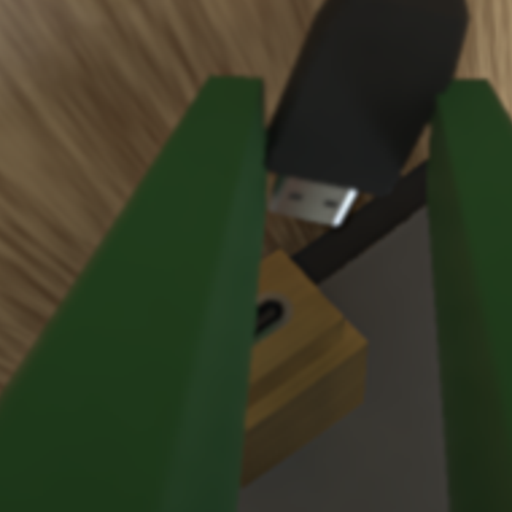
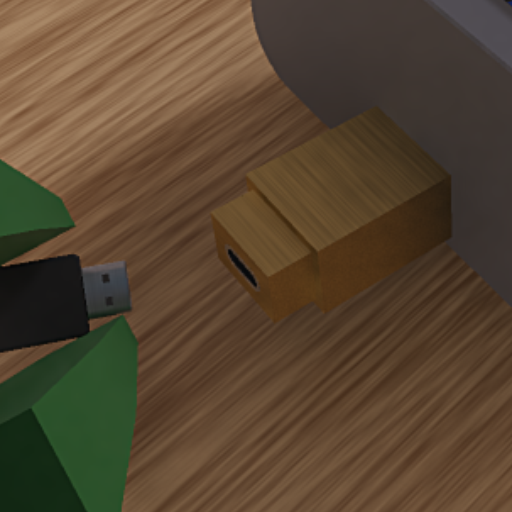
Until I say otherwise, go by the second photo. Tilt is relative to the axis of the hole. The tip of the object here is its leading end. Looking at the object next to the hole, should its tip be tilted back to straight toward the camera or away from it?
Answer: Its tip should be tilted back away from the camera.
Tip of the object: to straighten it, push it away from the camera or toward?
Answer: Away
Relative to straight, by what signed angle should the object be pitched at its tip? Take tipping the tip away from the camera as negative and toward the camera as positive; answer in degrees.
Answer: -14°
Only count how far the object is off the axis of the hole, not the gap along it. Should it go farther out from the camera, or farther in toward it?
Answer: Farther in toward the camera, 7 mm.
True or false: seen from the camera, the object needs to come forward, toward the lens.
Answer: True
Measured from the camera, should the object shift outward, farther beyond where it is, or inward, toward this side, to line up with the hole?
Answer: Inward
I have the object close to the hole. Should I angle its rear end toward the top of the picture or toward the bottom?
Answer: Bottom
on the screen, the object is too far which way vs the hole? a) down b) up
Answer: b
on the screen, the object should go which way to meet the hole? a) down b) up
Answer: a
